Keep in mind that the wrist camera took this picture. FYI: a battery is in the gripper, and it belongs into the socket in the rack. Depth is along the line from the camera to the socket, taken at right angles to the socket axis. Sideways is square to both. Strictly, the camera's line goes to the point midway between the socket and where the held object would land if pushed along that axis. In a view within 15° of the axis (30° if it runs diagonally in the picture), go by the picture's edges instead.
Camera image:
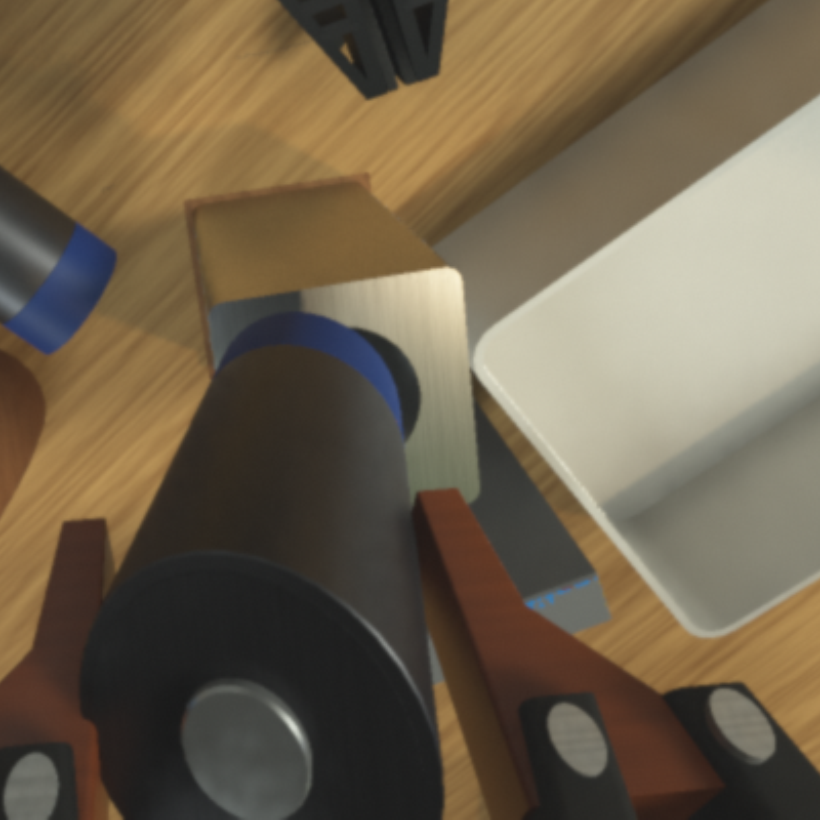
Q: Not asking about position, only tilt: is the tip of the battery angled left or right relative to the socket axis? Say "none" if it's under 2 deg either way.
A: Right
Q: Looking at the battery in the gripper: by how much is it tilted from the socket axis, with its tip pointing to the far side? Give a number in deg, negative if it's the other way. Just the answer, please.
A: 14
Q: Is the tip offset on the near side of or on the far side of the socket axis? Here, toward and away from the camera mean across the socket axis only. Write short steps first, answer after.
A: Tip at (304, 401), socket at (339, 404)
Gap along the axis ≈ 15.9 mm
Pushed straight in, it lands at (286, 352)
Its miss has a component of 67.4 px to the near side
Scale that way ≈ 4.39 px/mm
Offset = 67.4 / 4.39 = 15.4 mm
Answer: Near side
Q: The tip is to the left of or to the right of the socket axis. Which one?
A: Left
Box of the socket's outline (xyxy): [256, 326, 420, 479]
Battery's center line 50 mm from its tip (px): (264, 635)
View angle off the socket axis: 38 deg
